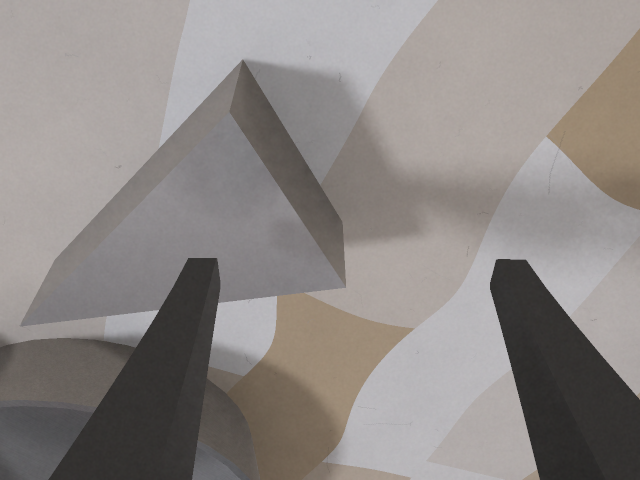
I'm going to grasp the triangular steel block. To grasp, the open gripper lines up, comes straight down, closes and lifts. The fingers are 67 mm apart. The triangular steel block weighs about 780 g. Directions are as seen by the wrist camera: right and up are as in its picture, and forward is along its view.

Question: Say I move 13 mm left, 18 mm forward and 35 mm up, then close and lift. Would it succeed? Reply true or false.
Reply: false

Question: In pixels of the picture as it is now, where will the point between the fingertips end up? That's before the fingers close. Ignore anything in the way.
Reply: [305, 140]

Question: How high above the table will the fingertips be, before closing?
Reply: 15 mm

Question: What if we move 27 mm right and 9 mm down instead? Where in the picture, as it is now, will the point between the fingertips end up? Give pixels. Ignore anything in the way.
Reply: [467, 308]

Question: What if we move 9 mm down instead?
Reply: [356, 308]
